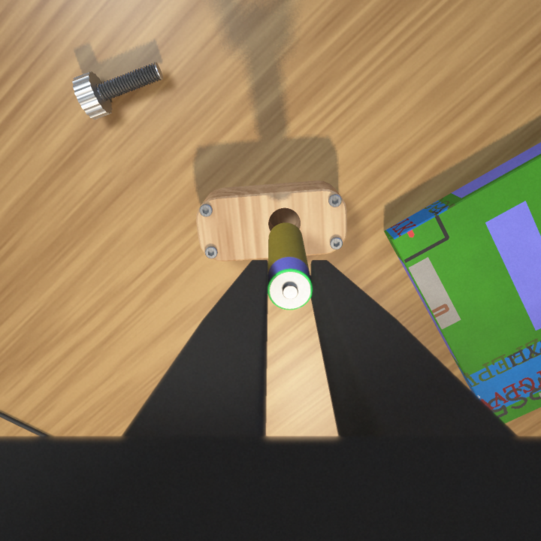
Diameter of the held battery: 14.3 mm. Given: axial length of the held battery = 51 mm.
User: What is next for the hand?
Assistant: Tilt the held battery's tail end 3° toward the top of the picture, pivoting on its tip. Move the held battery 1.0 mm toward the top of the picture. Then slide it straight in.
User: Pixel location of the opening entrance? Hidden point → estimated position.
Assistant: (284, 223)
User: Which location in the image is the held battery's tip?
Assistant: (285, 238)
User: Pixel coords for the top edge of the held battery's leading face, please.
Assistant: (285, 222)
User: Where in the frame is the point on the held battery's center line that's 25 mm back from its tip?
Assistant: (287, 261)
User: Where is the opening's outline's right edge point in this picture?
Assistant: (300, 223)
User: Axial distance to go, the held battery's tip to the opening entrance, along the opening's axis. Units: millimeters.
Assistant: Can't tell exactly when looking along the axis: roughly 16 to 38 mm. A look from the side would settle it.
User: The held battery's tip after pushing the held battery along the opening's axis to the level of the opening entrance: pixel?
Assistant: (284, 225)
